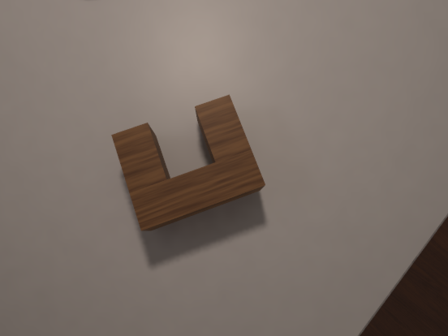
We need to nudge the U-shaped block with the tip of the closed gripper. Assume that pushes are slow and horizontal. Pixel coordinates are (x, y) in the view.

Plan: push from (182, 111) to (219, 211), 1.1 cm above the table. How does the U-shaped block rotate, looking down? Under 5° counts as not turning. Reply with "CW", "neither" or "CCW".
CW

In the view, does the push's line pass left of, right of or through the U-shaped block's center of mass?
Right of it

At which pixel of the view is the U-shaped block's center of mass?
(191, 169)

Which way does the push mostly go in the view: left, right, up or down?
down
